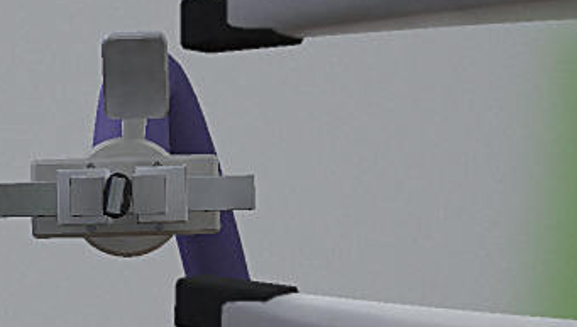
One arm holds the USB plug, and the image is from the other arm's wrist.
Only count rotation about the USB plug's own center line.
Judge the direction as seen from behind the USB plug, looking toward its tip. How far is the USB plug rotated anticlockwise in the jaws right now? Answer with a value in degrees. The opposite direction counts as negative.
11
